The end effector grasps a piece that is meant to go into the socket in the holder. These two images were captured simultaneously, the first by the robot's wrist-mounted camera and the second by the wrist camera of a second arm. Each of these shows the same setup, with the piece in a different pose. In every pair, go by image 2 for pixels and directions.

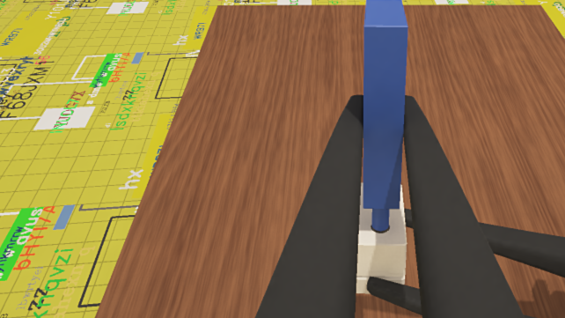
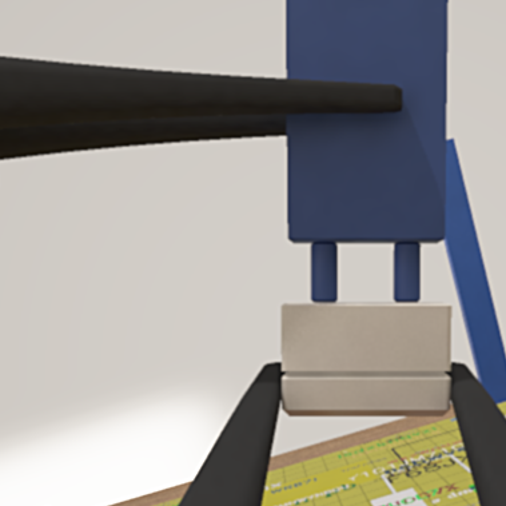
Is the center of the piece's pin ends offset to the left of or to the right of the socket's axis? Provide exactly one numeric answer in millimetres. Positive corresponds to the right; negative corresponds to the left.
0

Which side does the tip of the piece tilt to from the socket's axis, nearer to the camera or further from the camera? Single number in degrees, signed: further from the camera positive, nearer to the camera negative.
0
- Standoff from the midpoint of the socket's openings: 0 mm

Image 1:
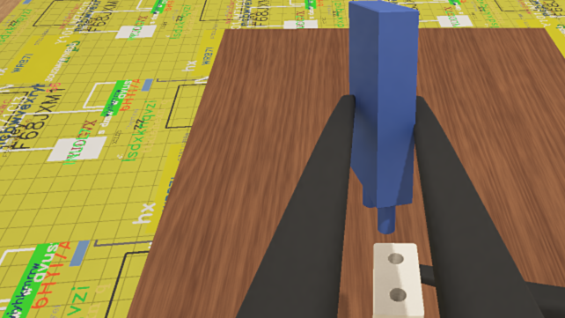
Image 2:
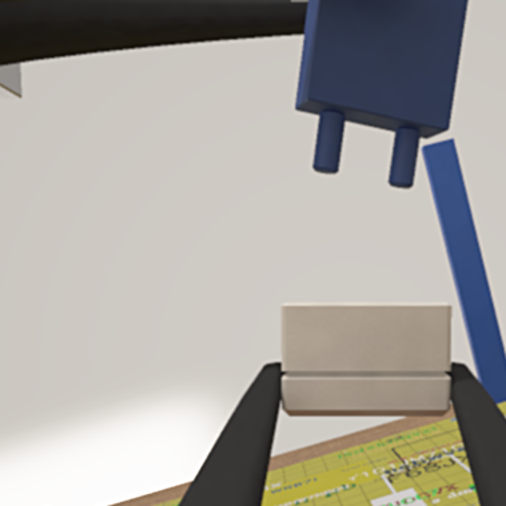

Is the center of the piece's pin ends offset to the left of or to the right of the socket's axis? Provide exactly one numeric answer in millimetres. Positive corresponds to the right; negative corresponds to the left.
-1

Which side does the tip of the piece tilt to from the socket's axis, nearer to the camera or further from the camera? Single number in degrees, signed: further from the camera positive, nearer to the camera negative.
-1
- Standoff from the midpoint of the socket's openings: 28 mm
